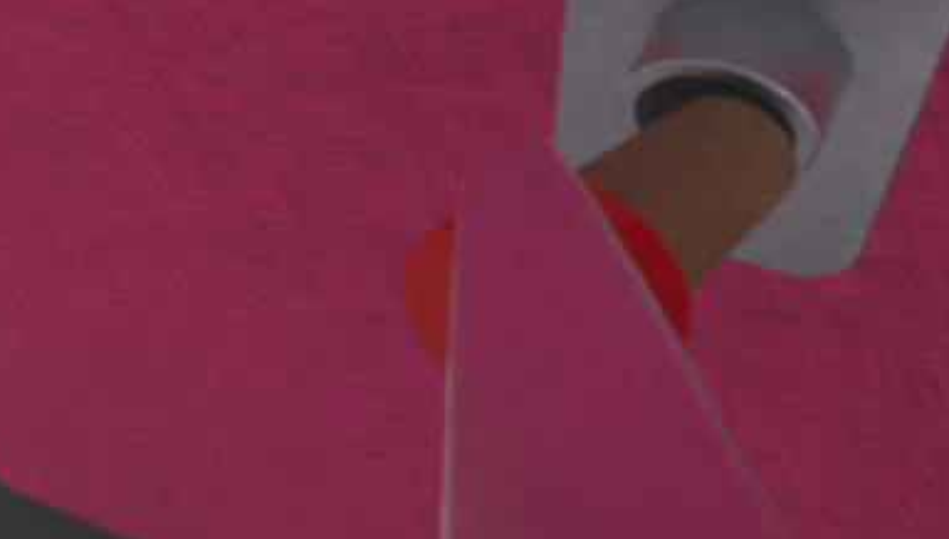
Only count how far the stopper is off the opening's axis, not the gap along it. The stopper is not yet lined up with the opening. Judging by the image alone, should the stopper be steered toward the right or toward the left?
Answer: Toward the left

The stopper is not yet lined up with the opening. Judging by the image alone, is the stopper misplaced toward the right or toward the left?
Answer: Toward the right

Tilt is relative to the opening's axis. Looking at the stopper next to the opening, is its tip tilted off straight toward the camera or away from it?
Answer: Its tip is tilted off away from the camera.

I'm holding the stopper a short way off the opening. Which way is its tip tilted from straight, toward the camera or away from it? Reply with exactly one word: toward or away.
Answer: away

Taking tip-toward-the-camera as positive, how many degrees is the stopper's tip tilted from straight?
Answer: -11 degrees

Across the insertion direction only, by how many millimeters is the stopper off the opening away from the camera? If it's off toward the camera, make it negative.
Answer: -3.4 mm

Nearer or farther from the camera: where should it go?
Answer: farther

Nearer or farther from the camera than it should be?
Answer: nearer

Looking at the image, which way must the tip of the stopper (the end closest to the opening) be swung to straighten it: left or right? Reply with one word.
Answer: left

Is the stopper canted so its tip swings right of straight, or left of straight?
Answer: Right

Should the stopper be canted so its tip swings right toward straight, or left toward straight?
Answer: Left
